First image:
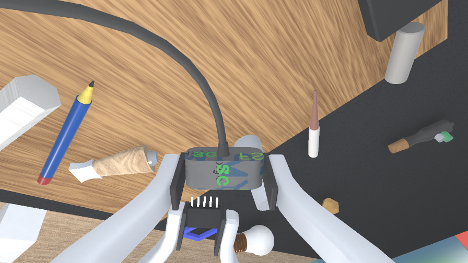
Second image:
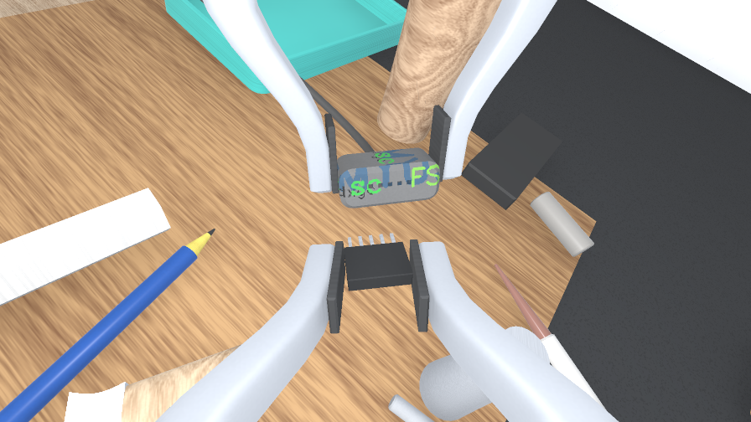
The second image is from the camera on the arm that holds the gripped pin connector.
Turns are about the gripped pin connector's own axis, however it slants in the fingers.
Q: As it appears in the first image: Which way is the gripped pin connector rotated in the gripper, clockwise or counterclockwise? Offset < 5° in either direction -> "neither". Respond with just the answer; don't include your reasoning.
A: neither

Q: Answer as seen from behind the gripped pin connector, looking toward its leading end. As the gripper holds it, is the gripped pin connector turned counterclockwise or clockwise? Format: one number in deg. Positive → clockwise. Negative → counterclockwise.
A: 1
